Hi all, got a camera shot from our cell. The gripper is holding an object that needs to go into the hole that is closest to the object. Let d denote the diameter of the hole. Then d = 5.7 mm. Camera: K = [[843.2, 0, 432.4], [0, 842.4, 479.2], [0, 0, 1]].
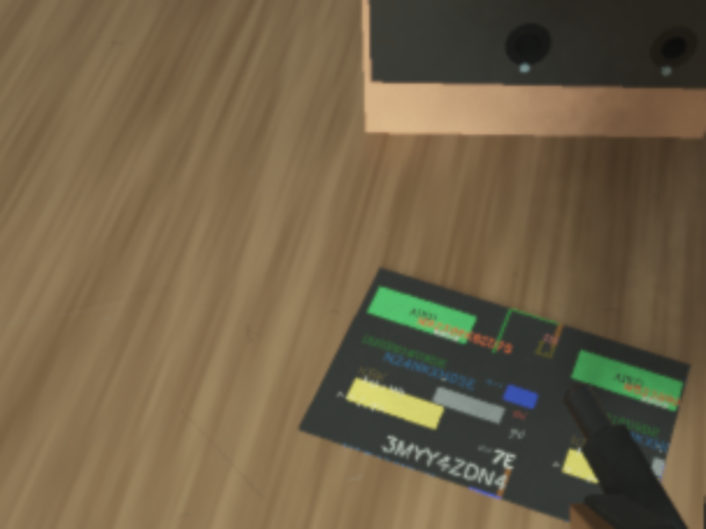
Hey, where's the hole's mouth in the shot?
(528, 44)

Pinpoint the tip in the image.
(575, 390)

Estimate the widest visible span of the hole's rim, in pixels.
26

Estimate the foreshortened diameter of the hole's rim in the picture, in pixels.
22

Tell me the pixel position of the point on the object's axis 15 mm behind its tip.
(615, 458)

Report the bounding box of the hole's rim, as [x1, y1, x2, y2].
[515, 33, 541, 56]

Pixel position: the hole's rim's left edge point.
(515, 47)

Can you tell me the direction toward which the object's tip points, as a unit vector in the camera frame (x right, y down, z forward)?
[-0.39, -0.83, 0.40]

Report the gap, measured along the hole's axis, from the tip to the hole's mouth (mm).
90.1

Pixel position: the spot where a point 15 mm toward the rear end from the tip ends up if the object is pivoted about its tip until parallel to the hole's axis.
(584, 464)

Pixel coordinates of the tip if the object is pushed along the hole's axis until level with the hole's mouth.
(532, 57)

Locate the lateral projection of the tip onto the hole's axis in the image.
(571, 381)

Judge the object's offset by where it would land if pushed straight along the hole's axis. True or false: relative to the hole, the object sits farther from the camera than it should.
True

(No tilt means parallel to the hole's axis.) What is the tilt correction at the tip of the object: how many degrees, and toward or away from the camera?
6° away from the camera

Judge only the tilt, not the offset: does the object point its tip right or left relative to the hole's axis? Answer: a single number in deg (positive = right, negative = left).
-20
